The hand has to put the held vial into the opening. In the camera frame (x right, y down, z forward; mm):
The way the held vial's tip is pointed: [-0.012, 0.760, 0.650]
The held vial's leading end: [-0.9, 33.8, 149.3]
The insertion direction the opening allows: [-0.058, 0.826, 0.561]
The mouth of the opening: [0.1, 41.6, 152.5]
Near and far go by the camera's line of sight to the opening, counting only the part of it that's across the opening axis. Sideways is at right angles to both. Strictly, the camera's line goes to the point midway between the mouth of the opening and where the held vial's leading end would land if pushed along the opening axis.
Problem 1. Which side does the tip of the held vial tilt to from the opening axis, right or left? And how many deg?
2.2° right
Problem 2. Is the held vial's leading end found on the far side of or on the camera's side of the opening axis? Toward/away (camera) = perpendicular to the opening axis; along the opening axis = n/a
far side
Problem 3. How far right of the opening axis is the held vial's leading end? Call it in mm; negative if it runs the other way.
-1.6
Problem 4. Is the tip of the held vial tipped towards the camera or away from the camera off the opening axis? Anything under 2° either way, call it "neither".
away
